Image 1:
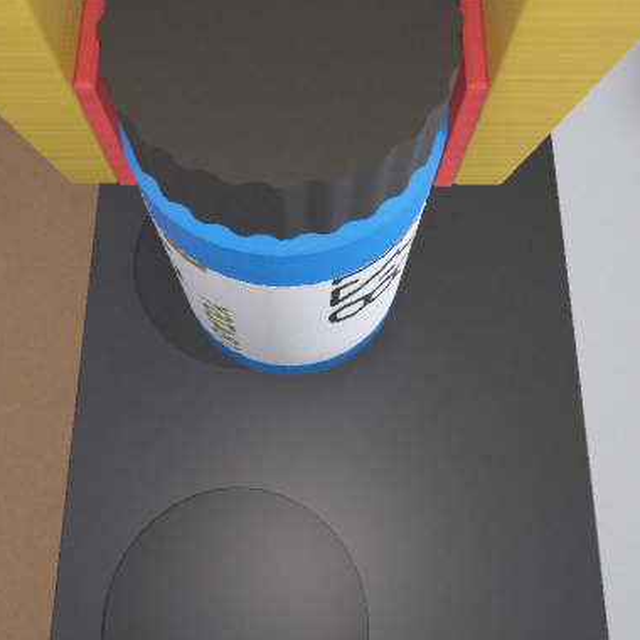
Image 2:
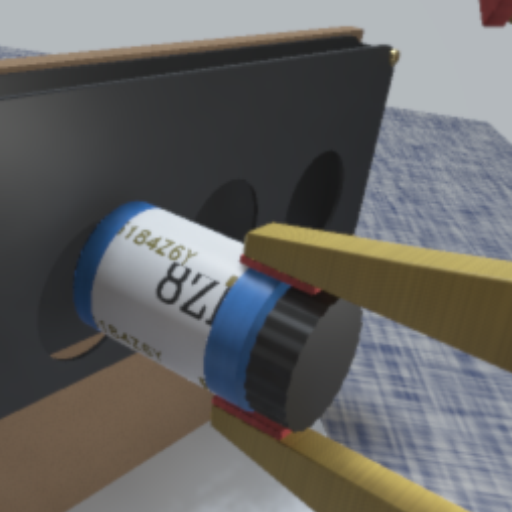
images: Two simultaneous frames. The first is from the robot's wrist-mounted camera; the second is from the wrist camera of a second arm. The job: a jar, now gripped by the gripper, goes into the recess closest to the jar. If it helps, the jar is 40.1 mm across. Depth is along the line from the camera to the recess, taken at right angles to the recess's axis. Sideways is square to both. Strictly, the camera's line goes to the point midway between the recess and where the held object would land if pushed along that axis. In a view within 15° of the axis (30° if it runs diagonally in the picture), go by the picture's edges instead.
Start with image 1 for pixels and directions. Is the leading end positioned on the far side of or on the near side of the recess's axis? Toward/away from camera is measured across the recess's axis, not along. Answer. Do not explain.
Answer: Near side
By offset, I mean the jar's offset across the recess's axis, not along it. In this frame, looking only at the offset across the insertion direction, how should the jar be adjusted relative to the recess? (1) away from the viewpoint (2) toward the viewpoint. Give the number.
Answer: 1
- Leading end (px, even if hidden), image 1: (291,277)
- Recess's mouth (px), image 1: (247,258)
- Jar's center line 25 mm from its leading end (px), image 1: (288,222)
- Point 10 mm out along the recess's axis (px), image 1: (243,238)
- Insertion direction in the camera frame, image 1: [0.01, 0.32, 0.95]
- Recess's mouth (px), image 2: (92,290)
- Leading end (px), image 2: (114,262)
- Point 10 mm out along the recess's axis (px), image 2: (117,303)
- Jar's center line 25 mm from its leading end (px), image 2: (181,294)
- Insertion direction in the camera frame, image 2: [-0.77, -0.32, 0.56]
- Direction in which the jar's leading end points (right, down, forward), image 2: [-0.77, -0.32, 0.56]
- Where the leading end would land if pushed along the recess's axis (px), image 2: (107,258)
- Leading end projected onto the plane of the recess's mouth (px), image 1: (291,283)
